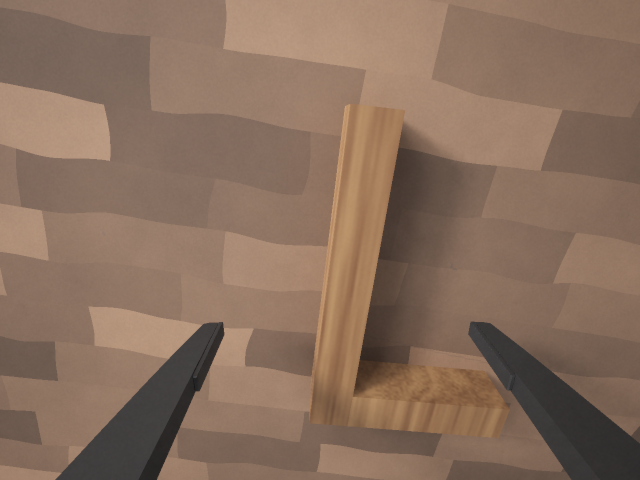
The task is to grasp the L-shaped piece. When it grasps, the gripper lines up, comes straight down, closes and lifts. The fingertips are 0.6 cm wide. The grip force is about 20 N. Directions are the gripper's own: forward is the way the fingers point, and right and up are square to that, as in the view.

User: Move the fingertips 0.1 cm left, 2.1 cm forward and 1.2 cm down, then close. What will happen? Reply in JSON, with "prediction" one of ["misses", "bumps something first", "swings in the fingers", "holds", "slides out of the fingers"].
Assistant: {"prediction": "holds"}
